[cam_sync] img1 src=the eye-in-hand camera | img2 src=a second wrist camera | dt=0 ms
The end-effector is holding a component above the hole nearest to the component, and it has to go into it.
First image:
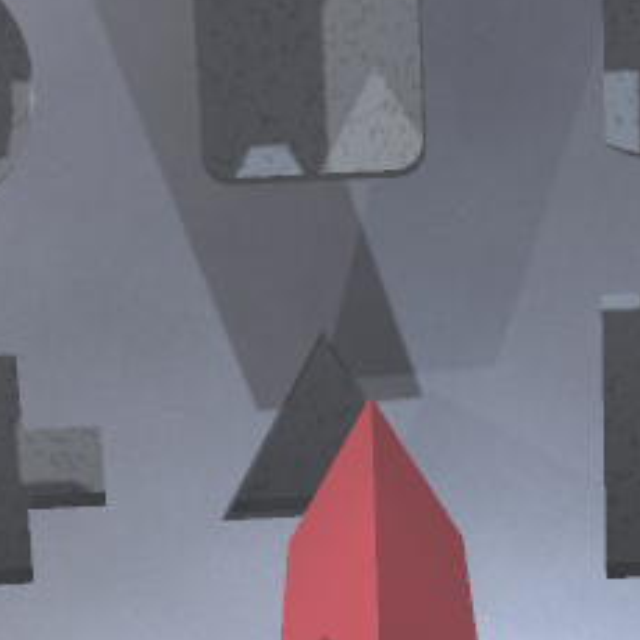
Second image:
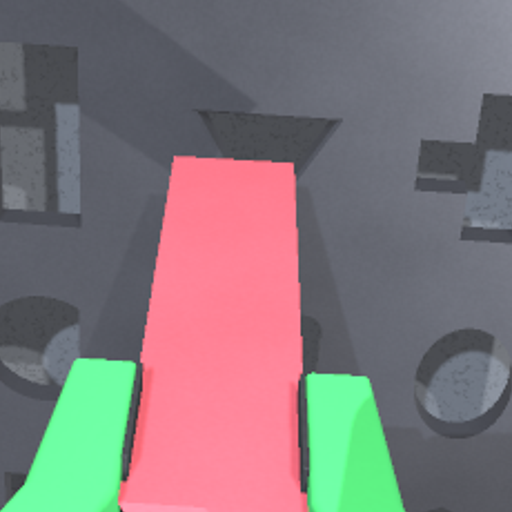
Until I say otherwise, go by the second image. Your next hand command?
Tilt the component's back end 3° left and 3° farther from the camera, pivoting on its tip. Move the component 4.8 mm right. Then push it straight in.
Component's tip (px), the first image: x=374, y=492
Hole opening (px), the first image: x=328, y=454
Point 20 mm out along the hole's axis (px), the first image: x=334, y=507
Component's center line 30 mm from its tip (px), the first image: x=377, y=601
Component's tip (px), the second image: x=232, y=191
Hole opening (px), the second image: x=264, y=154
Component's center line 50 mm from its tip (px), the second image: x=222, y=346
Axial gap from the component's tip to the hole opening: 15.4 mm
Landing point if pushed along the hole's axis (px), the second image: x=238, y=152
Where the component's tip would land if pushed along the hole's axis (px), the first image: x=366, y=452

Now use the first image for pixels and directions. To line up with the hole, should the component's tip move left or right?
Left

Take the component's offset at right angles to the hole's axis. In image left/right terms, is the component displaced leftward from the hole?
No

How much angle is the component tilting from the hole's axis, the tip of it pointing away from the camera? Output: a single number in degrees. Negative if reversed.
-2

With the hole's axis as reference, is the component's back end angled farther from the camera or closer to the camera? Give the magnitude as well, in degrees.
Farther, 2°
